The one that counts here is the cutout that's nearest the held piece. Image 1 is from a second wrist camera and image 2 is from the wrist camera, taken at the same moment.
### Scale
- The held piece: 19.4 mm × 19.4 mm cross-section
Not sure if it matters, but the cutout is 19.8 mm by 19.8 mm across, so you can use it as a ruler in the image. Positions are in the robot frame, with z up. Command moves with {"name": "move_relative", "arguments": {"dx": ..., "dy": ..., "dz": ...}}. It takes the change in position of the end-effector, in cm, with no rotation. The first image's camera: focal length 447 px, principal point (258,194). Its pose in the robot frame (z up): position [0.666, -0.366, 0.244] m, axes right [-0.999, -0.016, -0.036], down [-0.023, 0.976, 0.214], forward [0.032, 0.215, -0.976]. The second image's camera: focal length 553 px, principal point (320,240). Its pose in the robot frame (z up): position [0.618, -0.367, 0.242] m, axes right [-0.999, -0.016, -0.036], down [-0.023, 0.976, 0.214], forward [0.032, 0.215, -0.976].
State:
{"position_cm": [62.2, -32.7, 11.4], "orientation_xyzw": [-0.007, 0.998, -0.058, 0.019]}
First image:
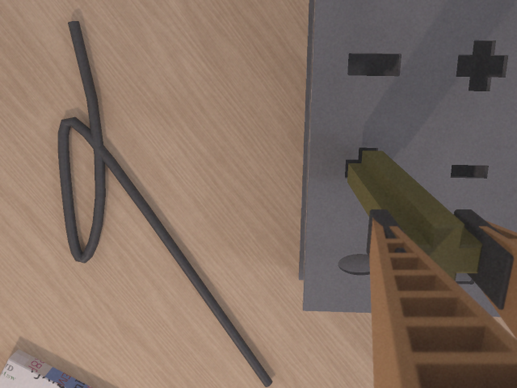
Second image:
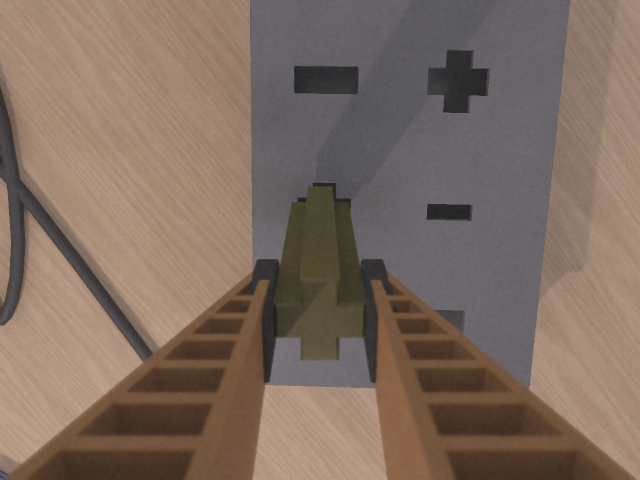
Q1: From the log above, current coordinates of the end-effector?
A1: [62.2, -32.7, 11.4]
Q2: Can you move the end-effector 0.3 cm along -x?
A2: {"name": "move_relative", "arguments": {"dx": -0.3, "dy": 0.0, "dz": 0.0}}
